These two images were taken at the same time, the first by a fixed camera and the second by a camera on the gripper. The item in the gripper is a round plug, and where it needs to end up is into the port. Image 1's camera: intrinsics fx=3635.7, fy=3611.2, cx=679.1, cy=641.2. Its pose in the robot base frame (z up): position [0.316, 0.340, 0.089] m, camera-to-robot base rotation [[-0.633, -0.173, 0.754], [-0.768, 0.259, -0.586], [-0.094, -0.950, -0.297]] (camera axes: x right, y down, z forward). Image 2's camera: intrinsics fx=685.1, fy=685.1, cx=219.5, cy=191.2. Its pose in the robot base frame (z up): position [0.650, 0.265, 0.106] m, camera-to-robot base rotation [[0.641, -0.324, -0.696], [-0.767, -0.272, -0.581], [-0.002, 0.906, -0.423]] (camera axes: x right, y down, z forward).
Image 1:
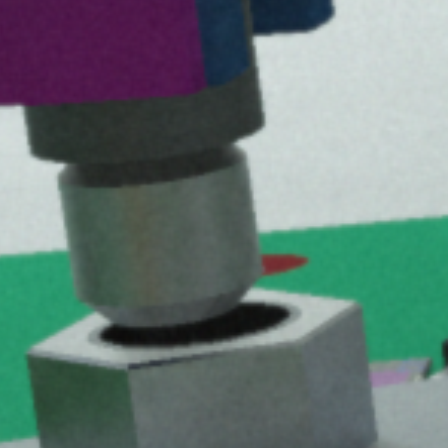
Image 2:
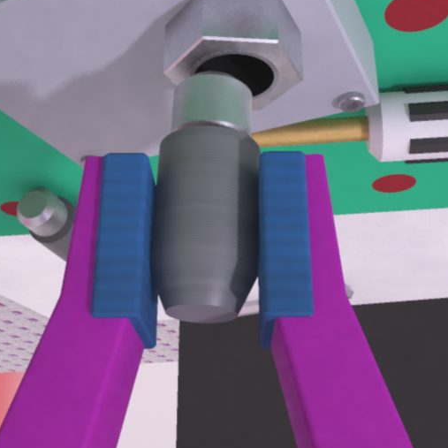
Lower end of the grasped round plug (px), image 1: (173, 309)
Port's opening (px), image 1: (194, 324)
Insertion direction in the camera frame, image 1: [0.09, 0.95, 0.30]
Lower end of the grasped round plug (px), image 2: (213, 86)
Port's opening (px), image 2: (234, 77)
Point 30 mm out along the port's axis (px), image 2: (235, 221)
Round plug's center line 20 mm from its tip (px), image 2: (208, 180)
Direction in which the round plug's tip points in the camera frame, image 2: [0.04, -0.91, 0.42]
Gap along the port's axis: 2.2 mm
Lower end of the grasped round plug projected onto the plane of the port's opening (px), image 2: (213, 77)
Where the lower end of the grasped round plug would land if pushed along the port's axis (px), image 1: (177, 336)

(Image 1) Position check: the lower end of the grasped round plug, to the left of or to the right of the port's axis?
Left

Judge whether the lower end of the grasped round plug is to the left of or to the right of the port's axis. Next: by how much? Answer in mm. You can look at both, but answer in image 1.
Left, 1.5 mm

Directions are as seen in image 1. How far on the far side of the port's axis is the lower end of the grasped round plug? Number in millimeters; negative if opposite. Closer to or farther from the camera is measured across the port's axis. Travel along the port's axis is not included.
-3.7

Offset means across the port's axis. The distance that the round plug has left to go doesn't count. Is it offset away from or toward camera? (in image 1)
Toward

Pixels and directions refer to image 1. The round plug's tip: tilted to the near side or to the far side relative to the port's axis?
Far side

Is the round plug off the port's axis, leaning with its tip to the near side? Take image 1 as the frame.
No
